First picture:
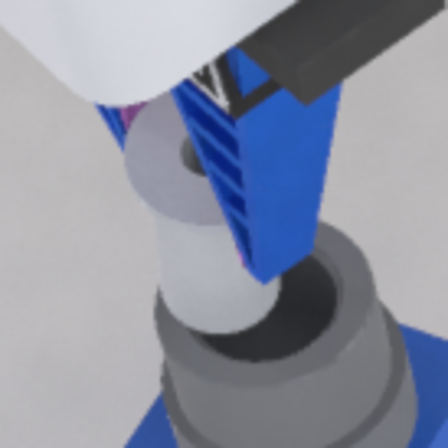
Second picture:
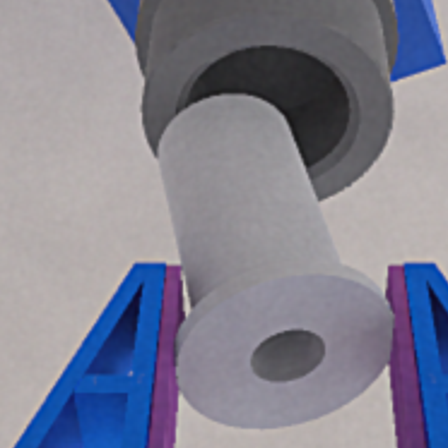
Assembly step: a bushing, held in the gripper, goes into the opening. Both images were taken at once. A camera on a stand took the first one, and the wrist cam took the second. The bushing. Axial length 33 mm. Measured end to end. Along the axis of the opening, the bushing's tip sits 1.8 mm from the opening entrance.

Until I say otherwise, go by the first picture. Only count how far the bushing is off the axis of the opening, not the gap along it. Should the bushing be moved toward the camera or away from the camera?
toward the camera
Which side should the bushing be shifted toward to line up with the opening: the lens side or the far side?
the lens side
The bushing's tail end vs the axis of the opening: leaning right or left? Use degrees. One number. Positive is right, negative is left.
6
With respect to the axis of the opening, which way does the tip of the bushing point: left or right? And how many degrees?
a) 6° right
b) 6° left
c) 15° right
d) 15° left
b
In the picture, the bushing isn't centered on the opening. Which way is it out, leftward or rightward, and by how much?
Leftward, 4.9 mm
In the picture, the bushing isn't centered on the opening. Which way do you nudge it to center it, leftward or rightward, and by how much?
Rightward, 4.9 mm
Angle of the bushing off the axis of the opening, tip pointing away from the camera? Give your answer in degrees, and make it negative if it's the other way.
10
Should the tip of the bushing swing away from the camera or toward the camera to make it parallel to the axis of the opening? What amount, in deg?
Toward, 10°
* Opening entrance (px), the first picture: (263, 298)
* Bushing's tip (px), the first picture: (220, 281)
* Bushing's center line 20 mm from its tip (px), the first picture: (213, 204)
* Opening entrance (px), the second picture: (267, 119)
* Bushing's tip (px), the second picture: (225, 149)
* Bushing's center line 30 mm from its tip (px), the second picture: (280, 332)
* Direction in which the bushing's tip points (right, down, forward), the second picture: [-0.21, -0.62, 0.76]
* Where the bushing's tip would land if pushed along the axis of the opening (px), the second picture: (225, 140)
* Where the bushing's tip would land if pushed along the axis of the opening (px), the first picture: (222, 289)
